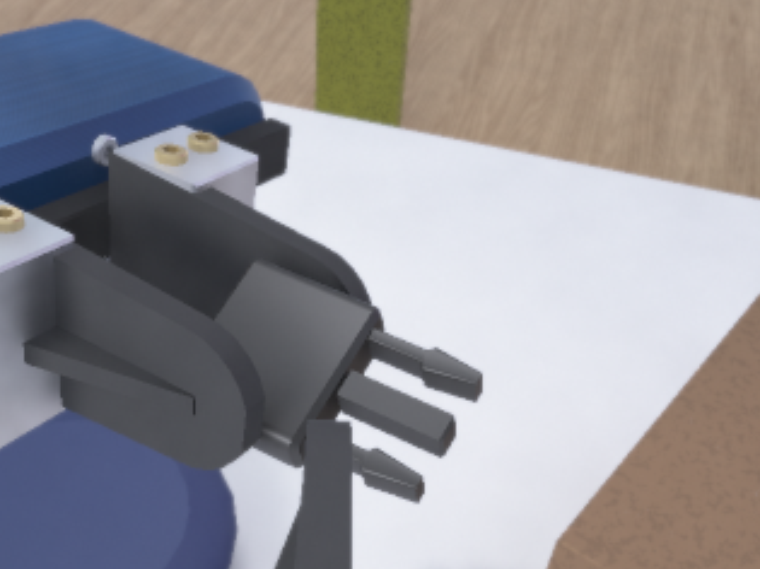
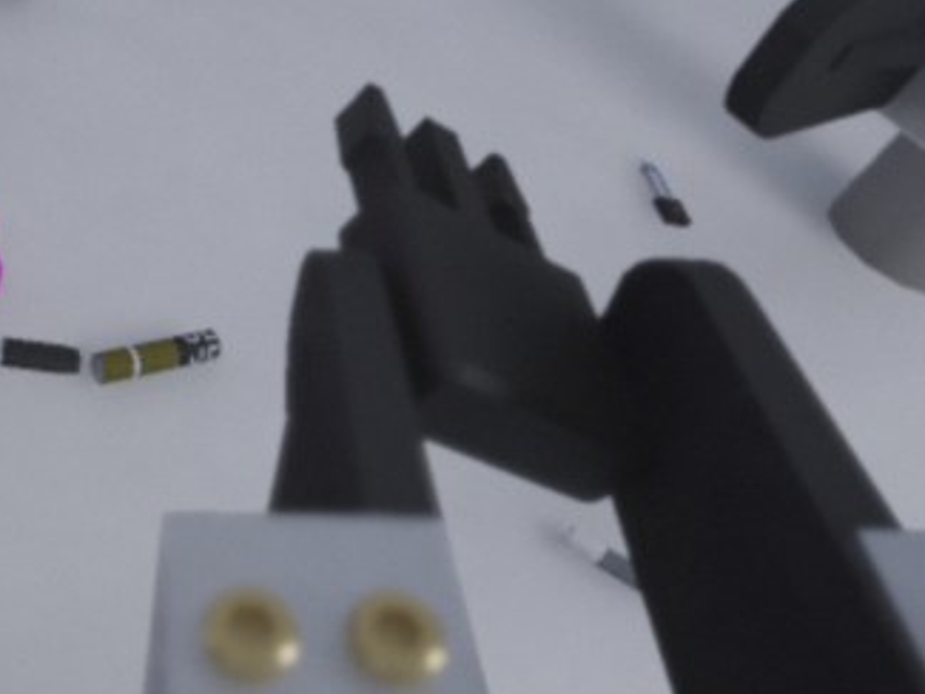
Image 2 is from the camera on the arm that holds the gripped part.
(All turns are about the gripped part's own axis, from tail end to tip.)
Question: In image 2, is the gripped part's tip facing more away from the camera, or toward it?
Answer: Away

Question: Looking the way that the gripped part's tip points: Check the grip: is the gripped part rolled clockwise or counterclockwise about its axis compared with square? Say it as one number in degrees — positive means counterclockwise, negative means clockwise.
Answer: -30.7

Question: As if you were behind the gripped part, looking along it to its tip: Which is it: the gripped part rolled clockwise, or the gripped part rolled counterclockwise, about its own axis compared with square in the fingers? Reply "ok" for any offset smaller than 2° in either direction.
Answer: Clockwise

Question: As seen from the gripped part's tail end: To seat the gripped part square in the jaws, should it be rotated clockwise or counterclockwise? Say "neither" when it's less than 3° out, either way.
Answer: Counterclockwise

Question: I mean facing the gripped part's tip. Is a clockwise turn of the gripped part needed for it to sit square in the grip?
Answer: Yes
